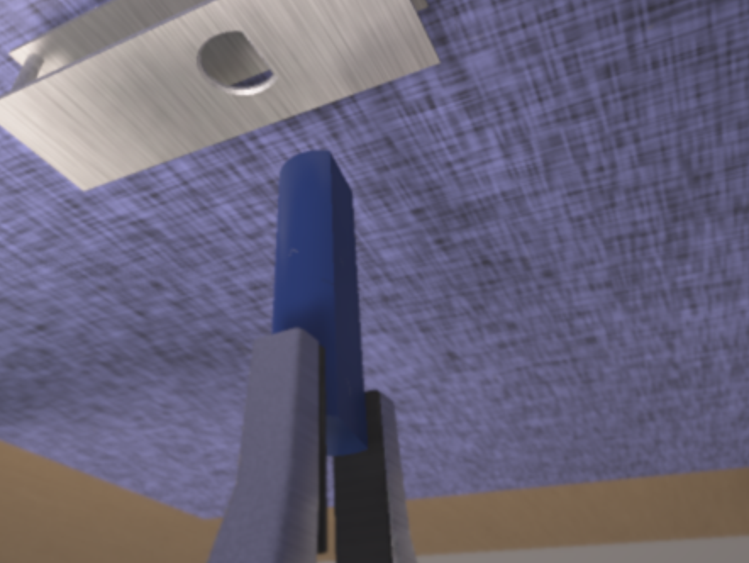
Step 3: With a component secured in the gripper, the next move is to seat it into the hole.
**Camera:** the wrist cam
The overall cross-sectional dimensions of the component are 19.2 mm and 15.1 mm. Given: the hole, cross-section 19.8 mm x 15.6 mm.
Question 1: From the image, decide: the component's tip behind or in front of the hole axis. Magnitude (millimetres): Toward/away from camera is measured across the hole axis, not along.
10.6 mm behind

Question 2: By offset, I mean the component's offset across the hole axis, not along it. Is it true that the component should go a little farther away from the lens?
No

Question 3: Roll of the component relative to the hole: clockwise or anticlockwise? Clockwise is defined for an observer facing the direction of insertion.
clockwise

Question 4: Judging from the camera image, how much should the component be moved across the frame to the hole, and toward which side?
21.2 mm toward the left

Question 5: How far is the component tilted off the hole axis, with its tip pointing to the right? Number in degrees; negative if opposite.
0.1

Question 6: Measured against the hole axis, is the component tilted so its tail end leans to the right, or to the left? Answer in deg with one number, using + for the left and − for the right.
0.1

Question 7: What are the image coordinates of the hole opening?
(238, 64)

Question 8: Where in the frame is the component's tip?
(319, 177)

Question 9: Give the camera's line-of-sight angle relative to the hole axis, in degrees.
41.7

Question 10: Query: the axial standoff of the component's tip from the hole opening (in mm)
26.5

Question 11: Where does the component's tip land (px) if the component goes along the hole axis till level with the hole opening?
(319, 98)

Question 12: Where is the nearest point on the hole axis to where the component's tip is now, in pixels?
(229, 143)
